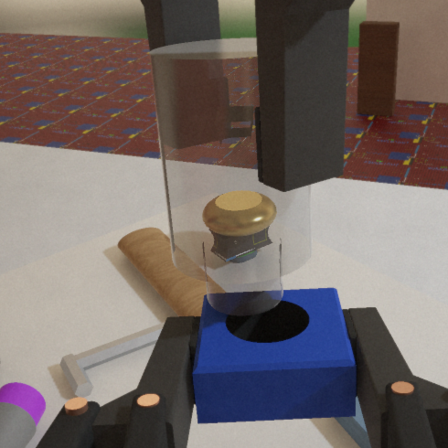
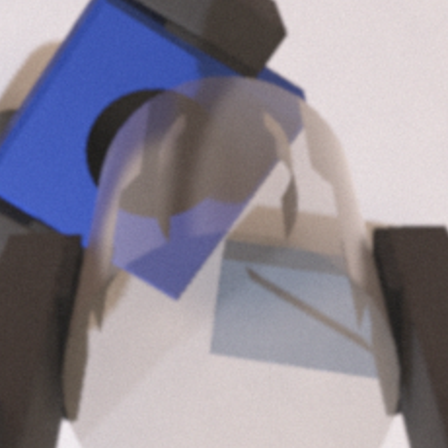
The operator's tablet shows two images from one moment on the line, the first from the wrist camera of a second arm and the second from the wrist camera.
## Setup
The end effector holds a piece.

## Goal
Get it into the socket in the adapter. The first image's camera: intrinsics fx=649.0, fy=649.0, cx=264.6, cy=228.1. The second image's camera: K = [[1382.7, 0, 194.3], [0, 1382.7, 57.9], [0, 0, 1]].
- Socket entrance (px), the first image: x=267, y=319
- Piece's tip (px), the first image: x=245, y=297
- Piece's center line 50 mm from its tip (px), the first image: x=233, y=121
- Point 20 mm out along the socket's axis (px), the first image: x=263, y=252
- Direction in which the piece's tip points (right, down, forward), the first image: [0.05, 0.92, 0.38]
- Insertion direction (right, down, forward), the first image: [0.05, 0.92, 0.38]
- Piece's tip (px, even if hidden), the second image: x=225, y=161
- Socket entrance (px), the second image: x=154, y=154
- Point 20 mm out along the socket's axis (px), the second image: x=149, y=204
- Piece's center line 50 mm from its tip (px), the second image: x=228, y=309
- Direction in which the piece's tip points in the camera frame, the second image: [0.01, -0.30, 0.95]
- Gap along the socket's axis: 1.9 mm
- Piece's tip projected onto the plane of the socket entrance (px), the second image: x=225, y=156
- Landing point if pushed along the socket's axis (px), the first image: x=245, y=303

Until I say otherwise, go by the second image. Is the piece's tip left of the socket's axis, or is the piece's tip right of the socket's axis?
Right

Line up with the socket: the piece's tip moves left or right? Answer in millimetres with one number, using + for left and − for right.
11.4

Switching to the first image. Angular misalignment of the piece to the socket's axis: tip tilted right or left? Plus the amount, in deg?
0 degrees
